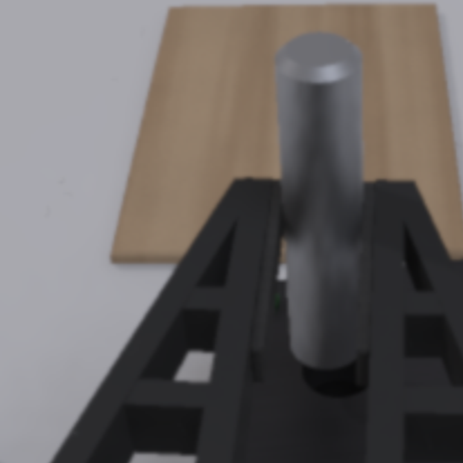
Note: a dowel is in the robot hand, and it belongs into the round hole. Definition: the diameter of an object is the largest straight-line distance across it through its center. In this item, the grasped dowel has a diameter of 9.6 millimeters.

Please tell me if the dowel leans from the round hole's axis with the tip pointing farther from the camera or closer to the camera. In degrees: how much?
0 degrees
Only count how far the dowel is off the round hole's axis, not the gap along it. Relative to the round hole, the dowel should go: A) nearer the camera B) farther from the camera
B
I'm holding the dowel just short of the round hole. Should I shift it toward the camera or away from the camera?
I should shift it away from the camera.
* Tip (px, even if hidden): (327, 348)
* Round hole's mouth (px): (339, 370)
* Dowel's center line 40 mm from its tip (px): (319, 98)
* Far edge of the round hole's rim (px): (338, 343)
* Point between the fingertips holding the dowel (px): (324, 196)
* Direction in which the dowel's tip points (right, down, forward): [0.00, 0.80, 0.60]
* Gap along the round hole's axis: 6 mm
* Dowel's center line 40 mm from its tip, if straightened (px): (320, 97)
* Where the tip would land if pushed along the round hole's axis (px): (328, 380)
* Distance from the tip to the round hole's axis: 2 mm
